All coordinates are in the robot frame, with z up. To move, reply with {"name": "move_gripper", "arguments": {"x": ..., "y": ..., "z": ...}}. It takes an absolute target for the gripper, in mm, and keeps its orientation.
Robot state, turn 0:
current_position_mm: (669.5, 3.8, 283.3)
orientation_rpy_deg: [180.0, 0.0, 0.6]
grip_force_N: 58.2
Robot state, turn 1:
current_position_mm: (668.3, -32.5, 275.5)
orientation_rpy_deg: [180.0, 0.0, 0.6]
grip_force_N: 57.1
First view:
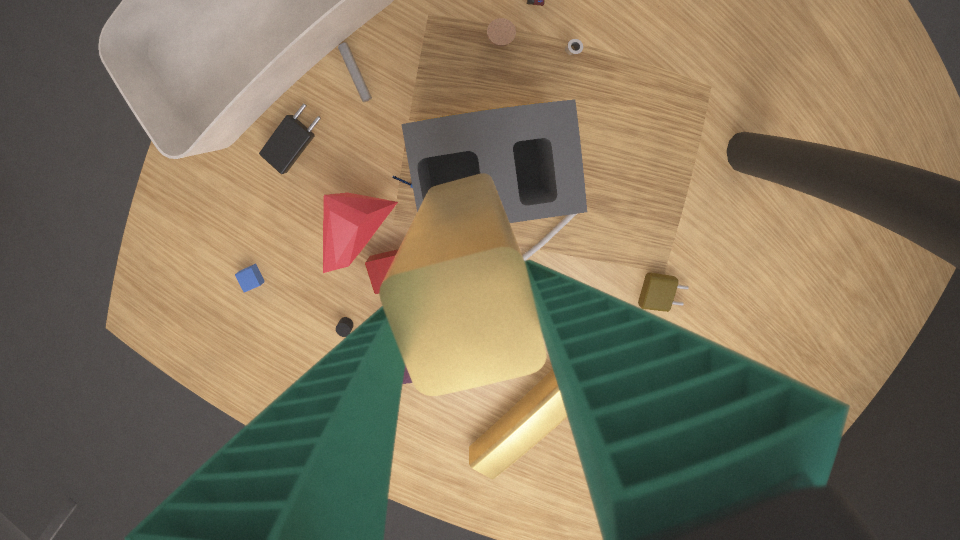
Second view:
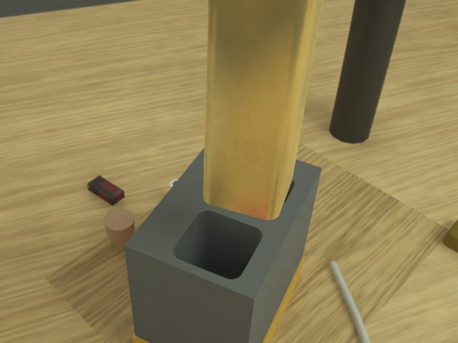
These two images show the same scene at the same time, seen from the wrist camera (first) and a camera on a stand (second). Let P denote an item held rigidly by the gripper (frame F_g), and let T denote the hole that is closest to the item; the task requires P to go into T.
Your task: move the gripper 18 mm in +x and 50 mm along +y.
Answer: {"name": "move_gripper", "arguments": {"x": 686.3, "y": 17.5, "z": 275.5}}
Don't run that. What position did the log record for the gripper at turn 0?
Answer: (669.5, 3.8, 283.3)
